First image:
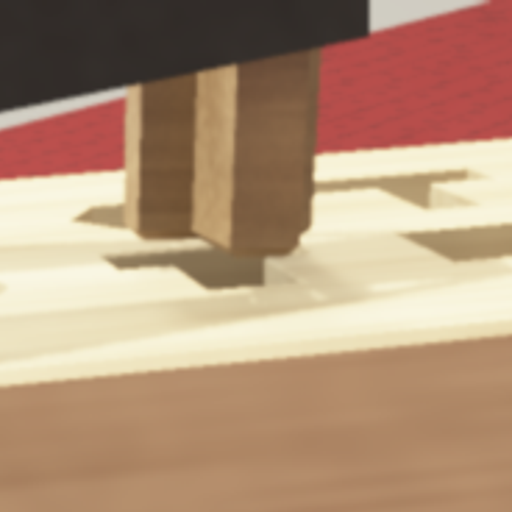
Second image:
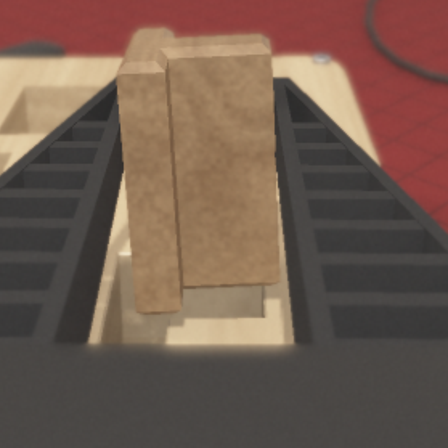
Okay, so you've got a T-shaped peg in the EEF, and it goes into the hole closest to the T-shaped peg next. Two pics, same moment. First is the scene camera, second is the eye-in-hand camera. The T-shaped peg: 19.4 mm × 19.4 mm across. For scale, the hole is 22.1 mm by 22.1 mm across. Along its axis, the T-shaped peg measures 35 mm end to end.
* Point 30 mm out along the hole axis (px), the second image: (181, 101)
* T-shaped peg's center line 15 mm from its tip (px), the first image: (241, 97)
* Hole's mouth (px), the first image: (225, 265)
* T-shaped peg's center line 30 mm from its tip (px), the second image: (199, 77)
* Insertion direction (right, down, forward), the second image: [0.01, 0.95, 0.31]
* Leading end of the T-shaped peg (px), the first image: (235, 245)
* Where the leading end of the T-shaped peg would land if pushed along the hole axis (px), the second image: (211, 295)
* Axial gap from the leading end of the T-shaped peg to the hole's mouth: 3 mm
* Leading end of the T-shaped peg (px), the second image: (211, 278)
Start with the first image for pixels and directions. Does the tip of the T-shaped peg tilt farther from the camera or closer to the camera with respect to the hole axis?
Closer
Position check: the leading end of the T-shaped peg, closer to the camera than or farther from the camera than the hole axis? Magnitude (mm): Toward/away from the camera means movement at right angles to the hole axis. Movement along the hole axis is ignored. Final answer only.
Closer, 3 mm
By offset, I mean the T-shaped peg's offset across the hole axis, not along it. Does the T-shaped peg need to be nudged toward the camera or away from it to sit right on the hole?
Away from it
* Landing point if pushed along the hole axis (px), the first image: (235, 271)
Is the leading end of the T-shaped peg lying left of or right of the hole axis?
Right
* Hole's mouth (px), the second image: (186, 295)
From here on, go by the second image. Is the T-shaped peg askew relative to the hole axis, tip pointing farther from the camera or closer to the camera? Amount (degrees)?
Closer, 4°
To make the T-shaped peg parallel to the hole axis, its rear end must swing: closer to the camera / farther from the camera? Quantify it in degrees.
Closer, 4°
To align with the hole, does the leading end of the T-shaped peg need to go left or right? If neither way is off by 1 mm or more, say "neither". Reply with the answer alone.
Left
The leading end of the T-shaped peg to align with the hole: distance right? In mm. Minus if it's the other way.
-4
